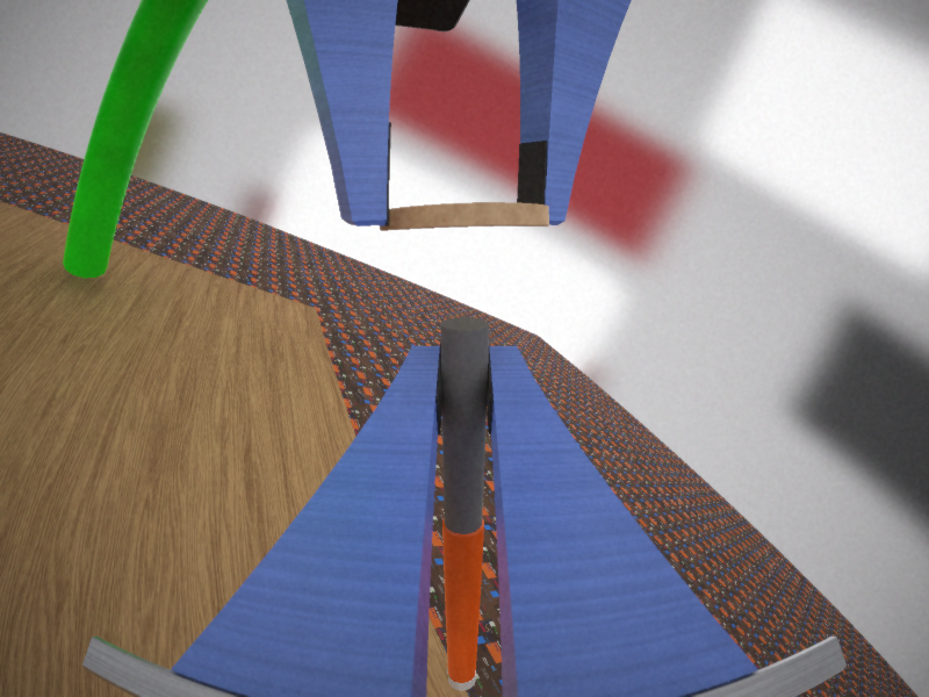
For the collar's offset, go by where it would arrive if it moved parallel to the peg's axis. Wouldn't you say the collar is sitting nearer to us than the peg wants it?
No

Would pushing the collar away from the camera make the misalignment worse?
Yes

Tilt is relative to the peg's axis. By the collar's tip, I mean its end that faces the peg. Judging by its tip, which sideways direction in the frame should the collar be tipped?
Left

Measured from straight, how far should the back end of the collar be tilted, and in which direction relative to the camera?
3°, toward the camera
